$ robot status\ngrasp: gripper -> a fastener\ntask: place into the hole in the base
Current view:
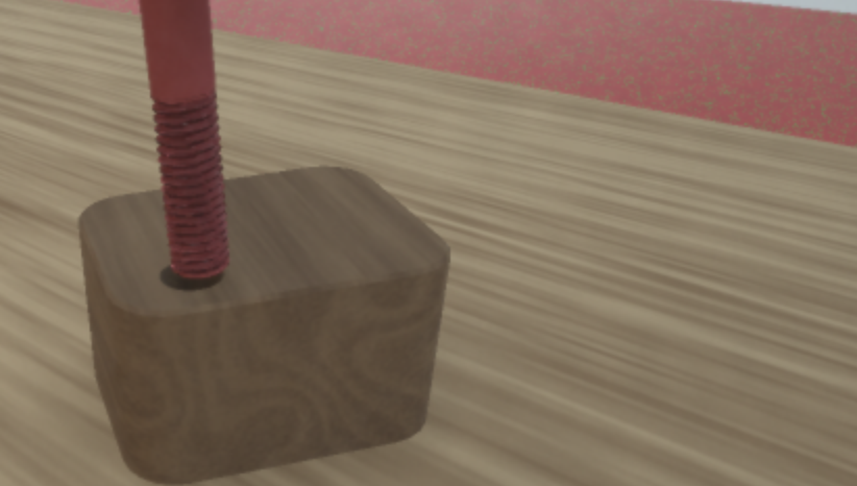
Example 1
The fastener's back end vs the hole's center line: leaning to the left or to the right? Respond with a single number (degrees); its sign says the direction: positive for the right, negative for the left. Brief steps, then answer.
Bottom at [200, 264]
30 mm back along its center line: [185, 115]
If it were straight, that would be at [196, 113]
The difference has a component of 10.8 px to the left
At about 5.62 px/mm, that's 10.8 / 5.62 = 1.9 mm
Its back end leans asin(1.9 / 30) = 4° that way, so its bottom points to the right
=> -4
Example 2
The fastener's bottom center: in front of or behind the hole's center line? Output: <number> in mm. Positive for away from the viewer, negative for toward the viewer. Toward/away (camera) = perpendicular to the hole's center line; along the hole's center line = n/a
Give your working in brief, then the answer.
Bottom at [200, 264], hole at [191, 275]
Gap along the axis ≈ 3.6 mm
Pushed straight in, it lands at [201, 281]
Its miss has a component of 6.5 px toward the viewer
Scale that way ≈ 2.35 px/mm
Offset = 6.5 / 2.35 = 2.8 mm
=> -2.8
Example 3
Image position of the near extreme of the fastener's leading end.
[201, 278]
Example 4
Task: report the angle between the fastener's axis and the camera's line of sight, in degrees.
62°
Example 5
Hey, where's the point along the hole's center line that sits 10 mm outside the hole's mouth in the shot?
[189, 229]
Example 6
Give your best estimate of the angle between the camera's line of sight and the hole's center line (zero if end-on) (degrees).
62°
